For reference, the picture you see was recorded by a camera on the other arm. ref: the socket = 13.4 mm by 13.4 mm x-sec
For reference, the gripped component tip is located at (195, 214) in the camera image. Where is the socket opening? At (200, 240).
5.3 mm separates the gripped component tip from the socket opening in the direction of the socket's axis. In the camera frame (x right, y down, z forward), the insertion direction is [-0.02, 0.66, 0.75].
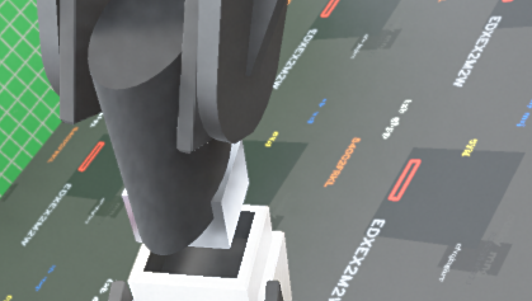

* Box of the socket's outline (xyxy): [142, 205, 255, 279]
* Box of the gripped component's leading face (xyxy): [140, 181, 246, 249]
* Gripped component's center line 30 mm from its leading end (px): (152, 25)
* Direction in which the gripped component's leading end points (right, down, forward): [-0.02, 0.66, 0.75]
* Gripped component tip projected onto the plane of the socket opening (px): (200, 240)
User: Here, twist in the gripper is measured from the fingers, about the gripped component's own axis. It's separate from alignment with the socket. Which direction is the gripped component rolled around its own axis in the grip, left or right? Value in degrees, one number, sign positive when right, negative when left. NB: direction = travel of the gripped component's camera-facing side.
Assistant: 11
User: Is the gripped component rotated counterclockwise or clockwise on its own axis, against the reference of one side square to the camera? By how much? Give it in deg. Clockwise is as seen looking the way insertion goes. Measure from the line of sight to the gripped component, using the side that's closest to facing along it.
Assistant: Clockwise, 22°
